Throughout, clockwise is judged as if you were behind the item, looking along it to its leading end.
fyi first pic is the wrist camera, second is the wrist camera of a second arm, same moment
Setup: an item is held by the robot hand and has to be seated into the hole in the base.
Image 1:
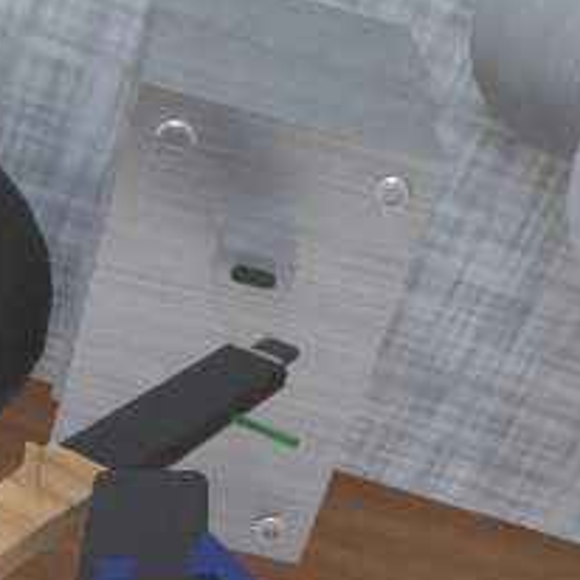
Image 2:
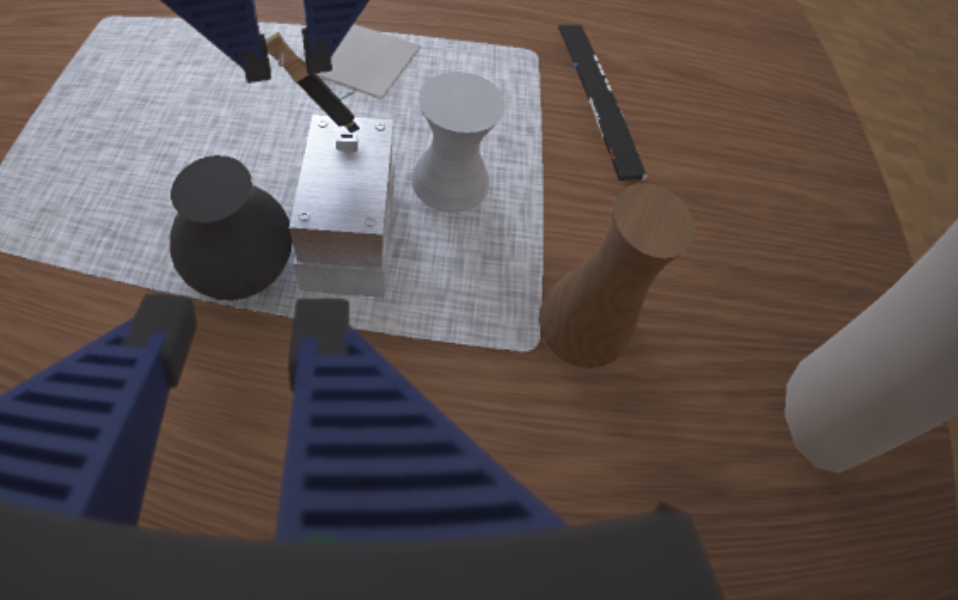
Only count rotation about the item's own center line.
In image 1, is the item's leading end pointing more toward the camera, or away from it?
Away
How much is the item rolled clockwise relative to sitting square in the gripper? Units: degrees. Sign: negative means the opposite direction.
9
